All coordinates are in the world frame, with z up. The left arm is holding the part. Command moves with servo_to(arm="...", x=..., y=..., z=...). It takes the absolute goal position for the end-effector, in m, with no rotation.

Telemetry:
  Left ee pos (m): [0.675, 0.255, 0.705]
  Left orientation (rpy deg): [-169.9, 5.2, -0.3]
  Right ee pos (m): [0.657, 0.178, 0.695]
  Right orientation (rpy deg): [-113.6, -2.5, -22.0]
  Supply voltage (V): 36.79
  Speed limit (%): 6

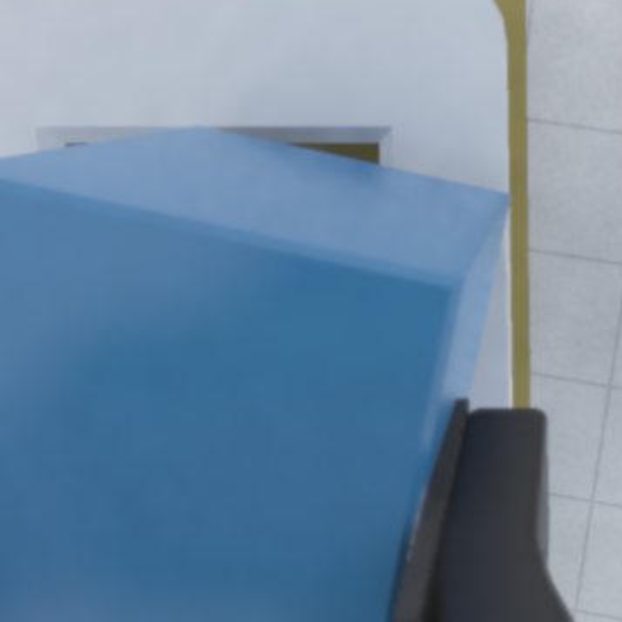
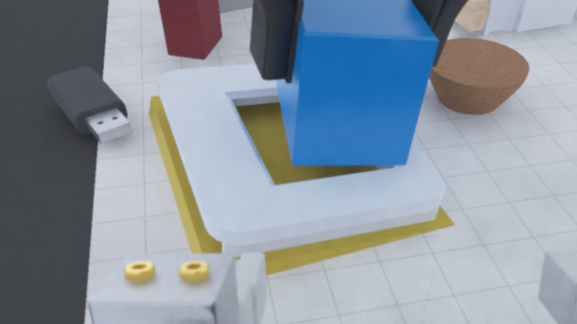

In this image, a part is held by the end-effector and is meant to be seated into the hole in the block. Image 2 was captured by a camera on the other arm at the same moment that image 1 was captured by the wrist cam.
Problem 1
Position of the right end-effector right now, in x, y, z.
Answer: [0.657, 0.178, 0.695]
